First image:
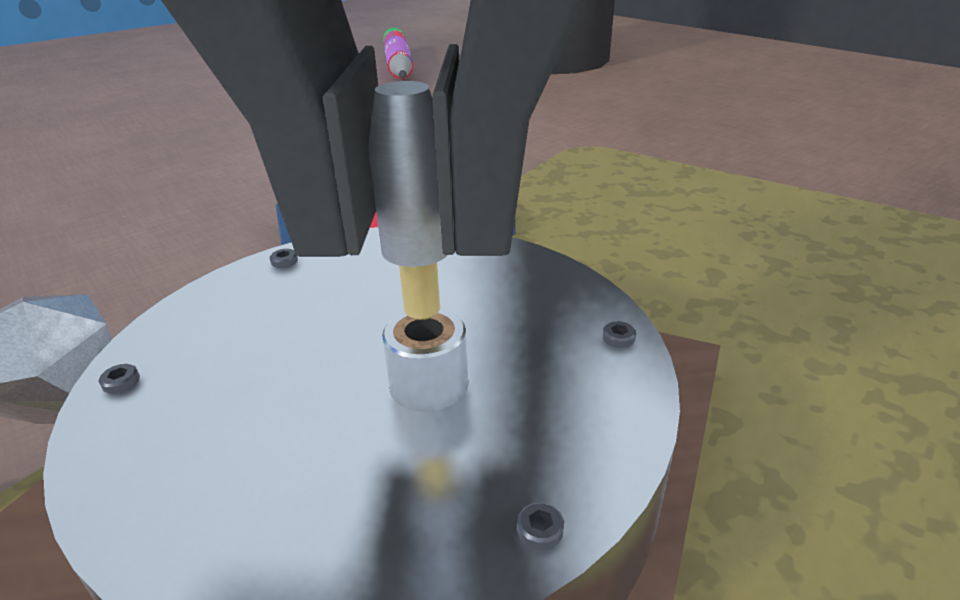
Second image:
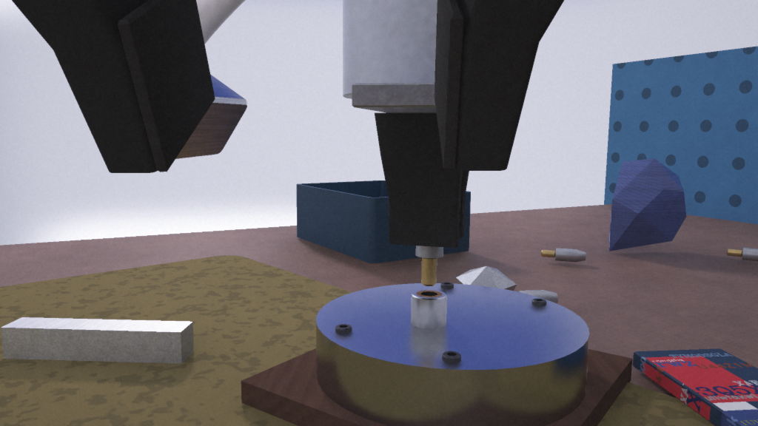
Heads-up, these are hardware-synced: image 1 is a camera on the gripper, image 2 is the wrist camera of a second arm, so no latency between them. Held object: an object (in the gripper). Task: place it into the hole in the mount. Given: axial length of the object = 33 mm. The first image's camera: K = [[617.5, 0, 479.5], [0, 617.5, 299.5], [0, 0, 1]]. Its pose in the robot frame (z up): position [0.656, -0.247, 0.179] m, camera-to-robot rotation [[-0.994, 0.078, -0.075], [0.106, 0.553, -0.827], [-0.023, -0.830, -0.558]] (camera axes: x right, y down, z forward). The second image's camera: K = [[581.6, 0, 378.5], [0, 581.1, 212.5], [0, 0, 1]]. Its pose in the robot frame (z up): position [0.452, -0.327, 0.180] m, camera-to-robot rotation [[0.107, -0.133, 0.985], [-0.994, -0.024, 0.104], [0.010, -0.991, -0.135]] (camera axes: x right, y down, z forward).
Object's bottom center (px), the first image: (422, 312)
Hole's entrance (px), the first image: (424, 329)
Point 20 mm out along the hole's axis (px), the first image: (413, 211)
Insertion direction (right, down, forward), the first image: [0.02, 0.83, 0.56]
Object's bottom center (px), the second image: (428, 284)
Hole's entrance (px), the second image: (429, 293)
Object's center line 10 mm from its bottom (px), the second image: (429, 258)
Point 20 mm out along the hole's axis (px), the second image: (430, 239)
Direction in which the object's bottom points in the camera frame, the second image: [-0.01, 0.99, 0.14]
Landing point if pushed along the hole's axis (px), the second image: (428, 293)
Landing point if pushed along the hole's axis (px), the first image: (424, 330)
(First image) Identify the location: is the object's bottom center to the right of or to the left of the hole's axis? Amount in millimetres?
0 mm
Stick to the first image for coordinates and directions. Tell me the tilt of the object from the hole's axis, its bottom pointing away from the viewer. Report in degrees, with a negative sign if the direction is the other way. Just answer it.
0.0
